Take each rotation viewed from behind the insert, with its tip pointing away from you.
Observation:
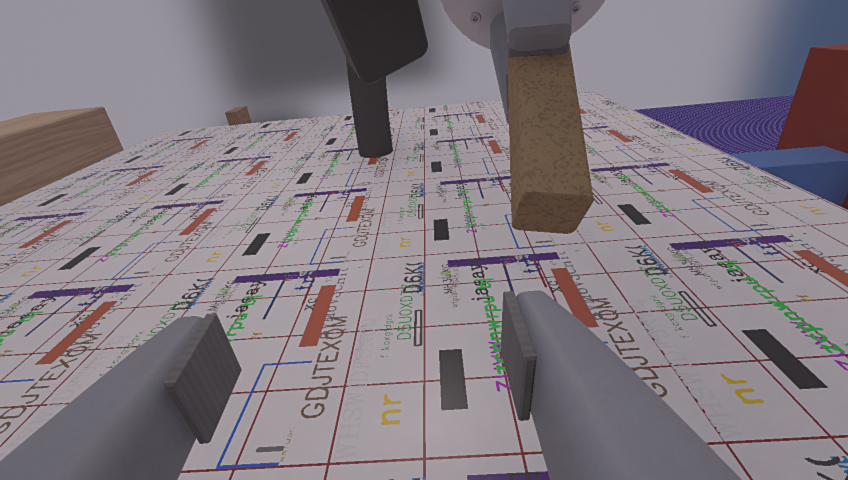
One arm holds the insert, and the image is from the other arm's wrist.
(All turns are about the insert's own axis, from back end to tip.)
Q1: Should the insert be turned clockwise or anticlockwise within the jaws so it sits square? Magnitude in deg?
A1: 9° clockwise
